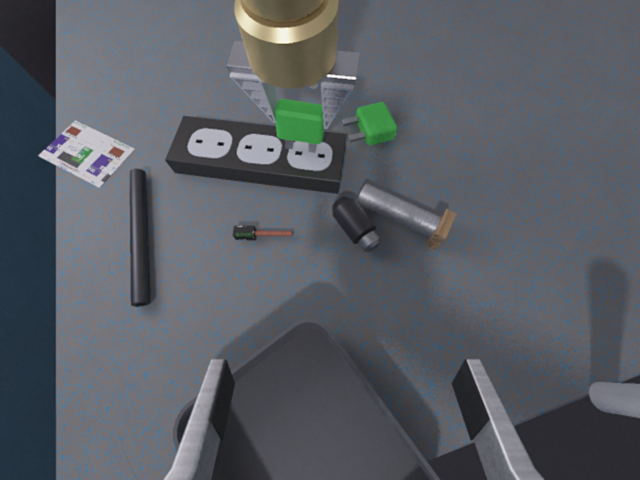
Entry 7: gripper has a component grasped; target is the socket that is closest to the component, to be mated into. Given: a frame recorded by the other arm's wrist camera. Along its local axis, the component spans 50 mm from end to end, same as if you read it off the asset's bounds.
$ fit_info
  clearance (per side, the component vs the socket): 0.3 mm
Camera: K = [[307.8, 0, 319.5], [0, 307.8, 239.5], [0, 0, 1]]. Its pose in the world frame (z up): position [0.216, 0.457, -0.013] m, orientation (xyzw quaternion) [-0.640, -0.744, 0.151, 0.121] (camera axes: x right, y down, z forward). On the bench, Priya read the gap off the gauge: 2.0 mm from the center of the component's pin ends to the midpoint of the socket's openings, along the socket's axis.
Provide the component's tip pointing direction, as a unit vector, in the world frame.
[0.07, -0.06, -1.00]

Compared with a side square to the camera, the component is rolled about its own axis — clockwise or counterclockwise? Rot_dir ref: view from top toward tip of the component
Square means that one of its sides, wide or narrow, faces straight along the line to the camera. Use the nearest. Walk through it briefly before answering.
Across its tip, its midline runs from [286, 147] to [315, 151]
Square to the camera, that would run from [285, 149] to [315, 149]
So it's rolled about 10° clockwise
Answer: clockwise

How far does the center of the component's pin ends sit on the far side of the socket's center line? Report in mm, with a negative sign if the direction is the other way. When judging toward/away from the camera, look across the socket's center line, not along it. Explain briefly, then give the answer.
Tip at [300, 149], socket at [310, 154]
Gap along the axis ≈ 2.0 mm
Pushed straight in, it lands at [300, 150]
Its miss has a component of 4.6 px to the far side
Scale that way ≈ 0.85 px/mm
Offset = 4.6 / 0.85 = 5.4 mm
Answer: 5.4

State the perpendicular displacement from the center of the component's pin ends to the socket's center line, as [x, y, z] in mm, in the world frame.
[3.2, 9.6, 0.0]

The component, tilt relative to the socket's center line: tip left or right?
left

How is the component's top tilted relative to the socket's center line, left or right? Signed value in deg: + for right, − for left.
4

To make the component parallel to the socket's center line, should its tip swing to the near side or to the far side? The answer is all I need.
far side
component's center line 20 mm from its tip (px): [300, 134]
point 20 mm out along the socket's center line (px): [309, 140]
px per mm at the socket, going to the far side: 0.9
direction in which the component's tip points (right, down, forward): [-0.05, 0.43, 0.90]
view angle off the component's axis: 42 degrees
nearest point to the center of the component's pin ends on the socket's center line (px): [309, 153]
